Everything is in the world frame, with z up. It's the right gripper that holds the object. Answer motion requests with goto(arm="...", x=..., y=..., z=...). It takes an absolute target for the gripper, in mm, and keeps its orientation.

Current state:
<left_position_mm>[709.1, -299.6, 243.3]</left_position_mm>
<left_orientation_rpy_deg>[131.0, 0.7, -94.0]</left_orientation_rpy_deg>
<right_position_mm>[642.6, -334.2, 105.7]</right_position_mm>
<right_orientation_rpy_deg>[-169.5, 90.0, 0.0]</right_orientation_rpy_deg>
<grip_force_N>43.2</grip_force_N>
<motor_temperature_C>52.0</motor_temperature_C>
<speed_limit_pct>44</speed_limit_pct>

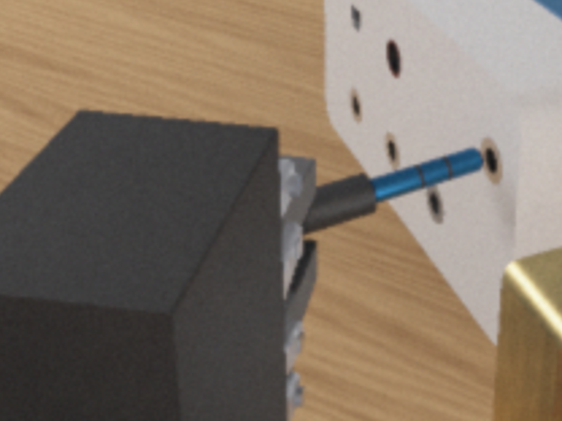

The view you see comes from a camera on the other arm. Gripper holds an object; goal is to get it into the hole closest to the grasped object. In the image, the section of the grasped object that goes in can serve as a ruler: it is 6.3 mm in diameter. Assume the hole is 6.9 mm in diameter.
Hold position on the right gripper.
goto(arm="right", x=642.6, y=-334.2, z=105.7)
